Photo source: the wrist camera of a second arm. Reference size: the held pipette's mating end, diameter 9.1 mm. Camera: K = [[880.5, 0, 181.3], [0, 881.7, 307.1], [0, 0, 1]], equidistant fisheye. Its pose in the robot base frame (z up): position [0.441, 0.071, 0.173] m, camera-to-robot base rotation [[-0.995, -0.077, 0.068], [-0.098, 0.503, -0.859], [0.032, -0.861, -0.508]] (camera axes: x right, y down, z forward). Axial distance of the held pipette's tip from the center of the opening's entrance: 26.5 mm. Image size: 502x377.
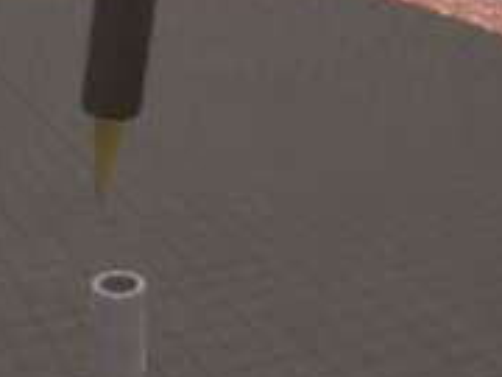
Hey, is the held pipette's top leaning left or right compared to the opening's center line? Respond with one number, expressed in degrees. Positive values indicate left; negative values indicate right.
-7

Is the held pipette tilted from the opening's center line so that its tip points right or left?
Left

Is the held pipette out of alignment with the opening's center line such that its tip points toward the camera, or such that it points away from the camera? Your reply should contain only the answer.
Toward

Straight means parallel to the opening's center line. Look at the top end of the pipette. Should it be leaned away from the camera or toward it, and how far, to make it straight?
Toward the camera, 4 degrees

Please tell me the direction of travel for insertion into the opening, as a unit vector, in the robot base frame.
[0.00, 0.00, -1.00]

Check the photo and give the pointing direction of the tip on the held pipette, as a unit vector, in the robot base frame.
[0.11, 0.09, -0.99]

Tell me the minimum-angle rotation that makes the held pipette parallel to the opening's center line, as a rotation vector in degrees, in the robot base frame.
[-5, 6, 0]
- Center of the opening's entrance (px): (118, 283)
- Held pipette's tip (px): (99, 200)
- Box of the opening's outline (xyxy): [99, 274, 138, 293]
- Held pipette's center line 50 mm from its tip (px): (122, 20)
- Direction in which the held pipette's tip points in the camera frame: [-0.15, 0.89, 0.43]
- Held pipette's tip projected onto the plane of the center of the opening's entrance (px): (100, 284)
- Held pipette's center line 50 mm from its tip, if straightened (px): (98, 21)
